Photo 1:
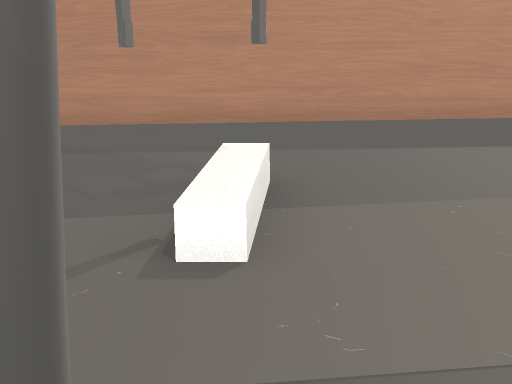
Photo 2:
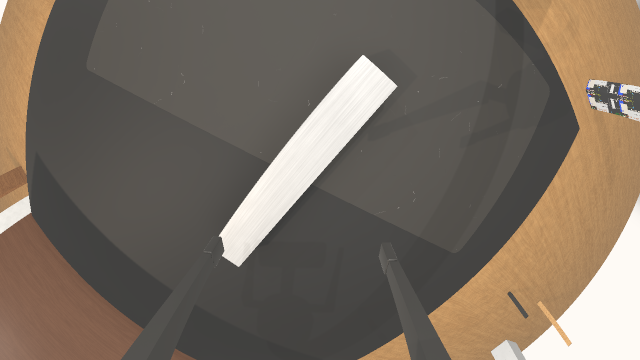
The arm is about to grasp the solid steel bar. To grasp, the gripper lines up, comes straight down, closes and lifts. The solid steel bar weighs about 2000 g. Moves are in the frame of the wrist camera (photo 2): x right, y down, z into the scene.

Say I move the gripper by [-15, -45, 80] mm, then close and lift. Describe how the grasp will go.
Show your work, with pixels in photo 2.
Open fingertips: [241, 171] and [341, 173]
Their height above the table: 18 mm
Way in: clear.
The fingers overlap it by 12 mm from their tips.
They meet a corner or a slope.
That's too steep for friction to hold.
Answer: It slips out of the fingers as they lift.
